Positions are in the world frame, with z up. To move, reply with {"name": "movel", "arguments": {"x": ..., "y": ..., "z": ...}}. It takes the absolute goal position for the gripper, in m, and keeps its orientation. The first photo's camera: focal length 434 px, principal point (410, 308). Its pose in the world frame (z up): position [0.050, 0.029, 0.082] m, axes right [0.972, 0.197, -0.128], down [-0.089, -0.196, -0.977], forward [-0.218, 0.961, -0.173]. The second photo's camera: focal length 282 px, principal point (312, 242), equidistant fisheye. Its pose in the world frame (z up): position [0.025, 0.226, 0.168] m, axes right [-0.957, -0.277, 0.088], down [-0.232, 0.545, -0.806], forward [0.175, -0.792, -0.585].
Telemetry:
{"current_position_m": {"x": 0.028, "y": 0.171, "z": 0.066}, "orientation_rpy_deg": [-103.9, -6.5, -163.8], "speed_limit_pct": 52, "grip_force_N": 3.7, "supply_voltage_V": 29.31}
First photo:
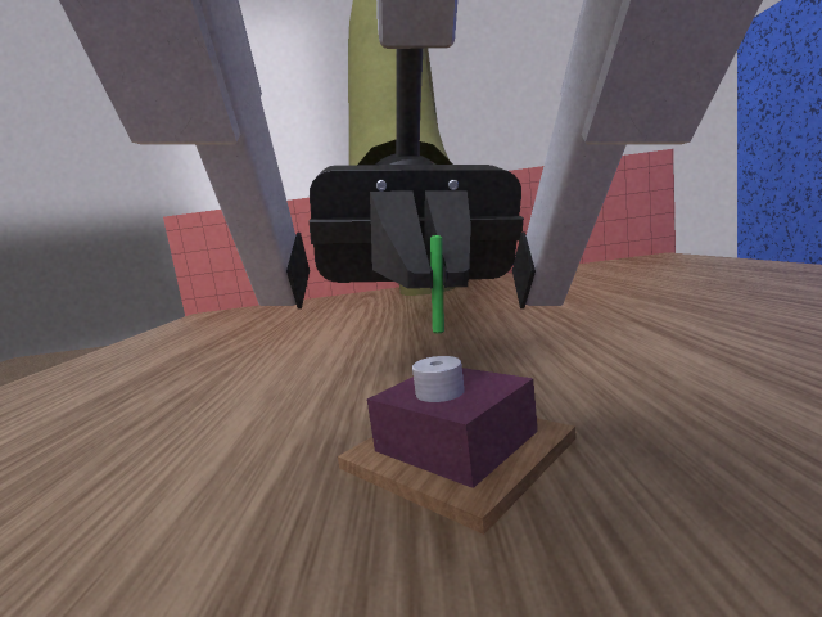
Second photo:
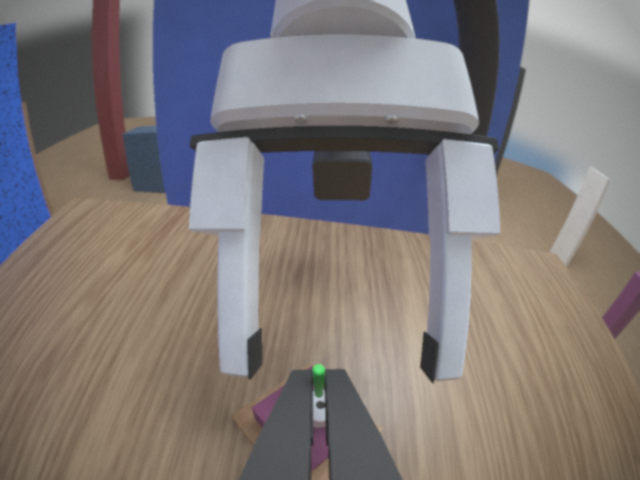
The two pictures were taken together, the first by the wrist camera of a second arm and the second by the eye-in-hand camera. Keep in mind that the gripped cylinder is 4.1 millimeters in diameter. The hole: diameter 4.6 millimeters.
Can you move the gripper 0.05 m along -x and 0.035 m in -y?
{"name": "movel", "arguments": {"x": -0.022, "y": 0.136, "z": 0.066}}
